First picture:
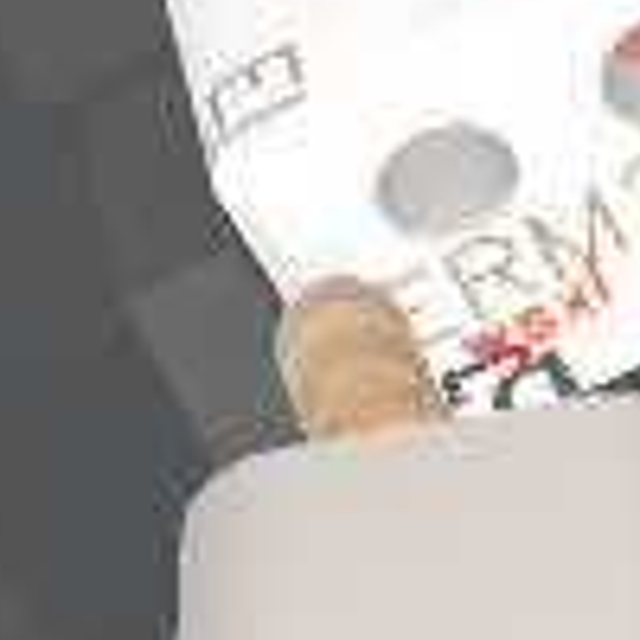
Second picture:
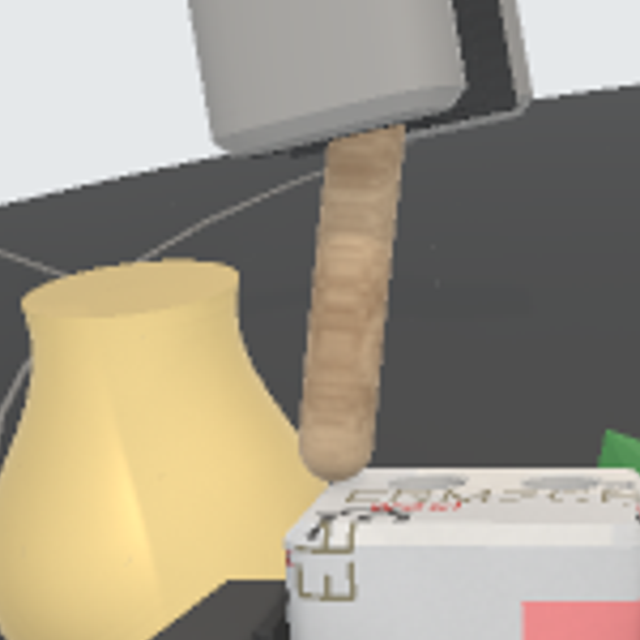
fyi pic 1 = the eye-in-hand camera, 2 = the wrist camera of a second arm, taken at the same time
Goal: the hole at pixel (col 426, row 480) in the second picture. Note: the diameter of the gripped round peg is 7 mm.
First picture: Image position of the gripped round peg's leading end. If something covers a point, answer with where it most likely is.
(330, 310)

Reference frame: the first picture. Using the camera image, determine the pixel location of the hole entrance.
(448, 187)

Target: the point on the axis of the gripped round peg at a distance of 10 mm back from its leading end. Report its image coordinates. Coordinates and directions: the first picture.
(373, 414)

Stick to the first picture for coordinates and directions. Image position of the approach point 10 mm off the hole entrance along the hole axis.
(491, 314)

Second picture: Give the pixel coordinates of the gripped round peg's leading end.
(332, 481)

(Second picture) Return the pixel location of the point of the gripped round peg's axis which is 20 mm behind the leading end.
(352, 266)

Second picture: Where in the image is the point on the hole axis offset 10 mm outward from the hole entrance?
(424, 375)

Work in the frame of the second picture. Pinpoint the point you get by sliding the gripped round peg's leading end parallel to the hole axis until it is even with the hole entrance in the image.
(332, 488)

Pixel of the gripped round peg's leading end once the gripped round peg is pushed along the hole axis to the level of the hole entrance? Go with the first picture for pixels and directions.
(327, 302)

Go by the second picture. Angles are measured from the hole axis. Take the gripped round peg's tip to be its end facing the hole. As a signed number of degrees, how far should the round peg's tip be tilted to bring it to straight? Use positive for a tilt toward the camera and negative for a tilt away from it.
-7°

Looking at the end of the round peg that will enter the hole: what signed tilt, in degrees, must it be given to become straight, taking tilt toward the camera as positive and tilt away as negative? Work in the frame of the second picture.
-7°

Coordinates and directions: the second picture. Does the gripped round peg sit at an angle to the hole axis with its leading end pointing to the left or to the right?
left

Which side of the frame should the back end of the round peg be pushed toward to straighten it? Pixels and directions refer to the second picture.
Left

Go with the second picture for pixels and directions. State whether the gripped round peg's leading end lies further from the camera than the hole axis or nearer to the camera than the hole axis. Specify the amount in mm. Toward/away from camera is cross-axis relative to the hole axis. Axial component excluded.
2 mm nearer
